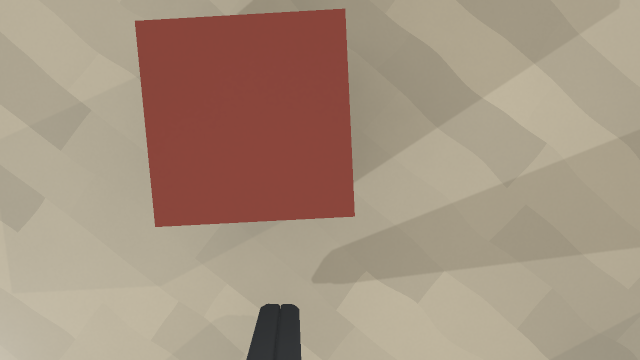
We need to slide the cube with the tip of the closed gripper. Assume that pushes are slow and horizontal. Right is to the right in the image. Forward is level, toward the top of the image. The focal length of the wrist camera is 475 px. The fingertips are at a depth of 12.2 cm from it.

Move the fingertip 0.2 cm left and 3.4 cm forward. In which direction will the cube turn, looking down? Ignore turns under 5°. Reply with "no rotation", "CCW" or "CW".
no rotation
